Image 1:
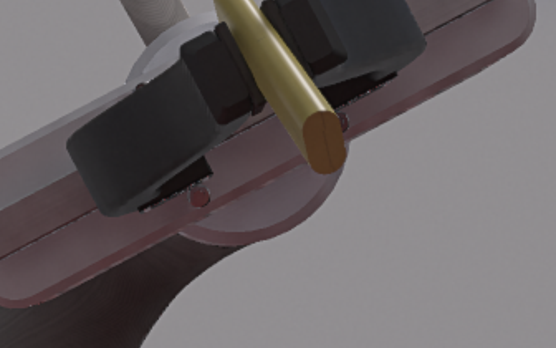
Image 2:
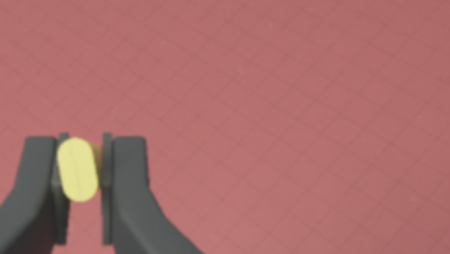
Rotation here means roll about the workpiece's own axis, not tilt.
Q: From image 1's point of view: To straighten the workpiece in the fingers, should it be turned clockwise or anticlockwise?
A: anticlockwise
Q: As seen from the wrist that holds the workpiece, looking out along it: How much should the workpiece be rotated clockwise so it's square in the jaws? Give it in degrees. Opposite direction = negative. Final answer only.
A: 10
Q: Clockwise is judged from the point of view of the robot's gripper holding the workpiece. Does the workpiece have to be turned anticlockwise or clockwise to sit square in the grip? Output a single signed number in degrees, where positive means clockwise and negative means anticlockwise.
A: 10
